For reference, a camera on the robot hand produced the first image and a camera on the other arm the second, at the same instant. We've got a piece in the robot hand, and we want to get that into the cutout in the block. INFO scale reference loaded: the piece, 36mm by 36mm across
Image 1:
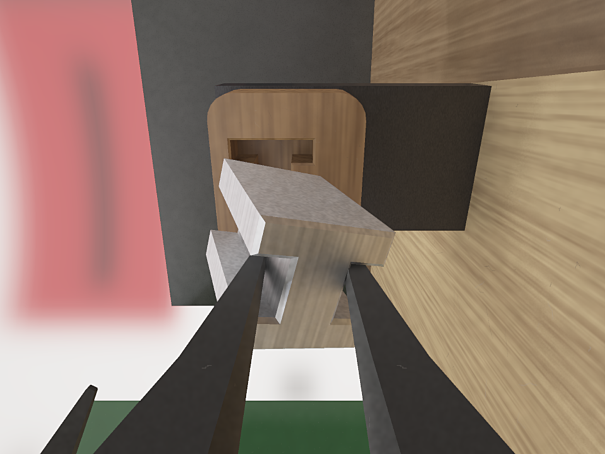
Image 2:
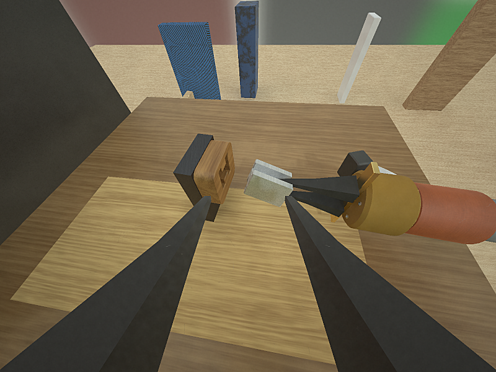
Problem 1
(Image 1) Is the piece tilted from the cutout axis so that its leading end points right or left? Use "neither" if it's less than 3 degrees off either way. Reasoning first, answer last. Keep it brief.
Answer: Leading end at (262, 213)
50 mm back along its center line: (308, 282)
If it were straight, that would be at (243, 286)
The difference has a component of 62.2 px right
At about 3.91 px/mm, that's 62.2 / 3.91 = 15.9 mm
Its back end leans asin(15.9 / 50) = 19° that way, so its leading end points left
Answer: Left
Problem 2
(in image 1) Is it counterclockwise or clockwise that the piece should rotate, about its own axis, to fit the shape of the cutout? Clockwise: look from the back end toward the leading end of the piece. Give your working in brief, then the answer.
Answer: Across its leading end, its midline runs from (217, 207) to (304, 219)
Matched to the cutout, that would run from (217, 219) to (305, 208)
So it's rolled about 15° clockwise
Answer: Counterclockwise
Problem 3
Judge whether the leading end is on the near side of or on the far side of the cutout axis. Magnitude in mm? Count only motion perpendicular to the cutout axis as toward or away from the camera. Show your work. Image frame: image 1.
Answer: Image 1: leading end at (262, 213), cutout at (272, 180)
Image 2: leading end at (249, 176), cutout at (225, 171)
Let g be the gap along the axis, d the offset away from image 1's camera, and s the offset to the right in image 1
s ≈ -0.4 mm
In image 1 it looks 12.7 mm out along the axis: 0.29 g + 0.96 d = 12.7
In image 2 it looks 33.2 mm out along the axis: 0.95 g - 0.25 d + 0.17 s = 33.2
Solving: g = 35.7 mm, d = 2.5 mm
Answer: Far side, 2.5 mm
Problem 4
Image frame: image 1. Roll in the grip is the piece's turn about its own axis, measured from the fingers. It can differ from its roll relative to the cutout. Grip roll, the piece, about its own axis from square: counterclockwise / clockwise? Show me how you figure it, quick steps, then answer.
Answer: Across its leading end, its midline runs from (217, 207) to (304, 219)
Square in the fingers, that would run from (217, 219) to (305, 208)
So it's rolled about 15° clockwise
Answer: Clockwise
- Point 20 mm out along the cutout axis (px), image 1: (269, 194)
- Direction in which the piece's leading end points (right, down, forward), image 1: [-0.33, -0.39, 0.86]
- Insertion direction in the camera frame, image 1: [0.00, -0.41, 0.91]
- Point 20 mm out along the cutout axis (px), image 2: (239, 173)
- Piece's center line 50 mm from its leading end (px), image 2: (283, 188)
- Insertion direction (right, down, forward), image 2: [-0.97, -0.16, 0.16]
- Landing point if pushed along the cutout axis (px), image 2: (224, 172)
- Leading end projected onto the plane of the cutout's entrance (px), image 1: (270, 185)
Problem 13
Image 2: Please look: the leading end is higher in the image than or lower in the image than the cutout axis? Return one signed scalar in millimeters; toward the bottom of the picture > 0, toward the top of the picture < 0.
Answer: 1.0
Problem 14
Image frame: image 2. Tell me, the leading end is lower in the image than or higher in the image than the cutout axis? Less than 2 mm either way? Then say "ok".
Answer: ok
